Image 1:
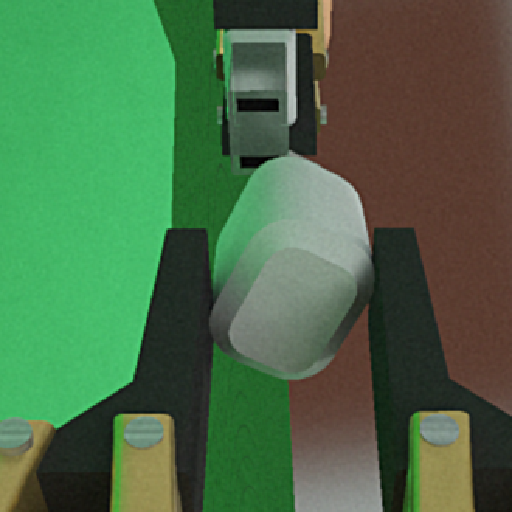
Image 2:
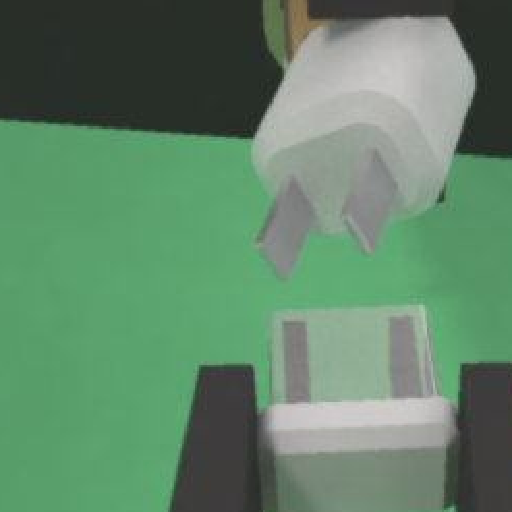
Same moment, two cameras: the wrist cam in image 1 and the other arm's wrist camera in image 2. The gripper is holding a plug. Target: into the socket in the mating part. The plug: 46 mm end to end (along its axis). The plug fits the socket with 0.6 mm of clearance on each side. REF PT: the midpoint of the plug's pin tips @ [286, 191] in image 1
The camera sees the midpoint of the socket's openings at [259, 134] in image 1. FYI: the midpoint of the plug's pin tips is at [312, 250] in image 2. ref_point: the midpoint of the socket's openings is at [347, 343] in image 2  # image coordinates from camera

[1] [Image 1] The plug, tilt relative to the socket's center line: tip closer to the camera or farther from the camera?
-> Farther

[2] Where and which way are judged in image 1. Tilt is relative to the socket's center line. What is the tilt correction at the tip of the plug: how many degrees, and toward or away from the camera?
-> 17° toward the camera

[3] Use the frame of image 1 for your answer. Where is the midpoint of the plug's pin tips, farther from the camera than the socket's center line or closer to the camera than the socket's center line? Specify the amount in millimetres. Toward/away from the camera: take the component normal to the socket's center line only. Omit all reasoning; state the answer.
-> 3.5 mm farther

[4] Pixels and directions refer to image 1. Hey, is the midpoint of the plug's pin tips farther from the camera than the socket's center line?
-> Yes

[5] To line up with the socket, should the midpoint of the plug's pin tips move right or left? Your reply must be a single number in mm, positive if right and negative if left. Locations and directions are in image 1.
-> -5.1

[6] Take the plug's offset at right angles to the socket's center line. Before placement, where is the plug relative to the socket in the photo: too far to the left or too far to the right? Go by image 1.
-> It's too far to the right.

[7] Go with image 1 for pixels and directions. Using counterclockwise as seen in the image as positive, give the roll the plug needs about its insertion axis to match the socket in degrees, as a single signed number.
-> 28

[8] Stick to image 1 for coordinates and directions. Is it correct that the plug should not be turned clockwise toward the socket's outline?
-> Yes

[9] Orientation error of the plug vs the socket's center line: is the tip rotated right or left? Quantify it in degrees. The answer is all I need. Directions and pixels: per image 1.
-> 1° left

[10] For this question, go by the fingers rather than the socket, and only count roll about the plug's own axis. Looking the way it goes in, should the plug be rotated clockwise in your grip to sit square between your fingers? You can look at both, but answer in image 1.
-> No

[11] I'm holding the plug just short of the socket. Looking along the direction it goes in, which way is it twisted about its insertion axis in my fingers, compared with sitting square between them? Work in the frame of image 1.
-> Clockwise

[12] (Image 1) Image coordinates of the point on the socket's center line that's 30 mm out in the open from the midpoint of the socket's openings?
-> [256, 241]

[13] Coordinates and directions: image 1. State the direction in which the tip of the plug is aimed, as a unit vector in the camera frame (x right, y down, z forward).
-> [-0.04, -0.51, 0.86]

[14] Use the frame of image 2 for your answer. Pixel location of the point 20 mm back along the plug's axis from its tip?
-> [349, 161]

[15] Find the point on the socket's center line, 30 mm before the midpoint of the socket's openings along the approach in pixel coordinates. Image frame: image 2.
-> [334, 202]

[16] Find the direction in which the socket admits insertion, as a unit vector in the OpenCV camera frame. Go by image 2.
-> [0.09, 0.73, -0.68]

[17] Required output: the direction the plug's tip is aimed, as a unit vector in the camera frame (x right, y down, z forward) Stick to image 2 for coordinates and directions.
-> [-0.20, 0.73, -0.65]

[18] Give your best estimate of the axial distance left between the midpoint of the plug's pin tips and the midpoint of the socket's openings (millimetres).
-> 12.2

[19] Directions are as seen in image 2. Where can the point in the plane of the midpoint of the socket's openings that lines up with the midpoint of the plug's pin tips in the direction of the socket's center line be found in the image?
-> [316, 312]

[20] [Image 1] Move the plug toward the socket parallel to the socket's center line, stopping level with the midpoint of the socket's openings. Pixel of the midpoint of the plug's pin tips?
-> [286, 150]

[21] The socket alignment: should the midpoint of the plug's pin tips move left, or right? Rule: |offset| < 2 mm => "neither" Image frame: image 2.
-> Right

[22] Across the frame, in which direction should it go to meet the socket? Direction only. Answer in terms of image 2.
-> right
